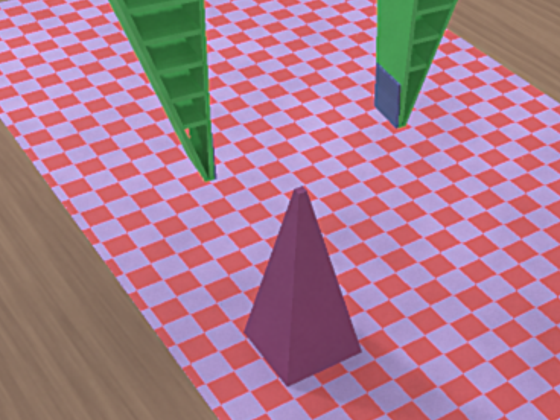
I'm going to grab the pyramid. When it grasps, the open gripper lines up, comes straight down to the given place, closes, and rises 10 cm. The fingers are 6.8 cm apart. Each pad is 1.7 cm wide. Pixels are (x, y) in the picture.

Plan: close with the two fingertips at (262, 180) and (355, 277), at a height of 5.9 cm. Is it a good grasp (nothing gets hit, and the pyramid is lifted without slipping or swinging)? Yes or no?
Yes
